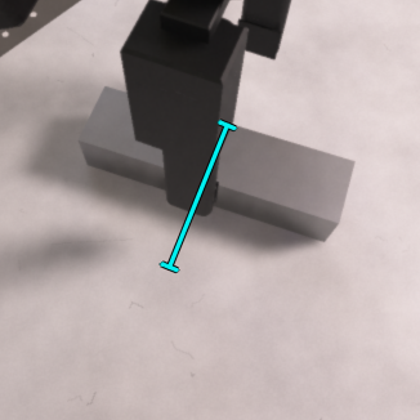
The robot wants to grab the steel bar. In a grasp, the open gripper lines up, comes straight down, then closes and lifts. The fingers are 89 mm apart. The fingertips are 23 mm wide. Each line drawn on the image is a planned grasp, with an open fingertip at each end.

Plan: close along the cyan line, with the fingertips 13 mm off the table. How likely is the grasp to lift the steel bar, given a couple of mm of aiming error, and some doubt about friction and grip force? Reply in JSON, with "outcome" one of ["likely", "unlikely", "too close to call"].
{"outcome": "likely"}
